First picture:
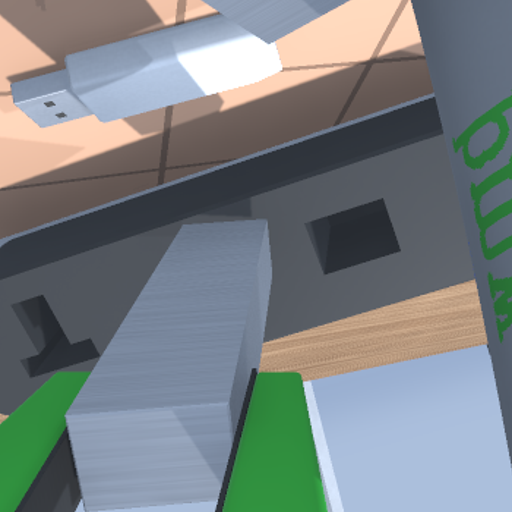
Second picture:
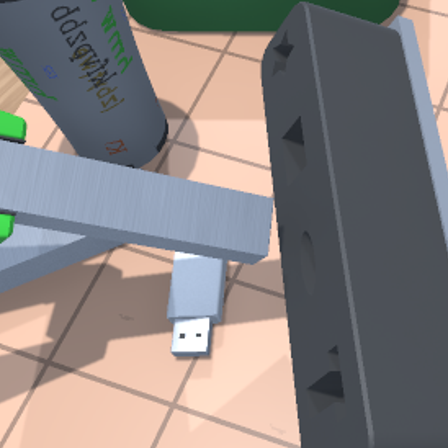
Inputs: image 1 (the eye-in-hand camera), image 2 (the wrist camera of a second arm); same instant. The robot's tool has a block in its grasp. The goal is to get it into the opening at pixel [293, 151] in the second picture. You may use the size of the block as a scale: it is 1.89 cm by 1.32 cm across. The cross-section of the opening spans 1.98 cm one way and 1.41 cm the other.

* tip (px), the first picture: [228, 249]
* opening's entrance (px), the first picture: [353, 237]
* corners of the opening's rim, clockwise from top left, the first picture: [304, 223], [383, 198], [401, 251], [324, 275]
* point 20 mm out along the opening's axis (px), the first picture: [351, 269]
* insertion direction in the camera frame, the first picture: [0.00, -0.42, 0.91]
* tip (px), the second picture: [264, 231]
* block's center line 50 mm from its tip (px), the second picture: [100, 200]
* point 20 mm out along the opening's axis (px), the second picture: [237, 139]
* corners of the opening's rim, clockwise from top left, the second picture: [300, 115], [306, 164], [287, 187], [281, 138]
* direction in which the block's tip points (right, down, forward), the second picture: [0.87, 0.20, 0.45]
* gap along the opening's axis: 9.0 mm
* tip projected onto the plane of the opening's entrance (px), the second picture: [289, 235]
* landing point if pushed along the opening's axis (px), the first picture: [234, 235]
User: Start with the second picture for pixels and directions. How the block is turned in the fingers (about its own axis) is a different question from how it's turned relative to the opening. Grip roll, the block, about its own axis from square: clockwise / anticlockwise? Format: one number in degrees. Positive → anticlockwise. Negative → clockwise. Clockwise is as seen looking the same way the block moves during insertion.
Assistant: 3
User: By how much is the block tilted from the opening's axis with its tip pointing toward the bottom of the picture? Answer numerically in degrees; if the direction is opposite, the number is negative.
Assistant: 3
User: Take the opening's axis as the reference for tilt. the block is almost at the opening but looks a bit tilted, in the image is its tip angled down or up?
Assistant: its tip is angled down.
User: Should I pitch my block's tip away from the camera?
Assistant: Yes.
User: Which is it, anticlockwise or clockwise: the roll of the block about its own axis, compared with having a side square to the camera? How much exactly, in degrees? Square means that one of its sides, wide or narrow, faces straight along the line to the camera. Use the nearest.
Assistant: anticlockwise, 17°
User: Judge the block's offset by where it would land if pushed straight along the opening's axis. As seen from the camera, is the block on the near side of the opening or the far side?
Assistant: near
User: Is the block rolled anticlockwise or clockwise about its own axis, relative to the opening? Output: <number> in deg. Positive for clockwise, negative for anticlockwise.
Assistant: 16
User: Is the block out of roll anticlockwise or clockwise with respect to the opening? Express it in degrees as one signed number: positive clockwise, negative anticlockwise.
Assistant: 16
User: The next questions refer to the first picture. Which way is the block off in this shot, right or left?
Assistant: It's off to the left.
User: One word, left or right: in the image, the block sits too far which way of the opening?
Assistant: left
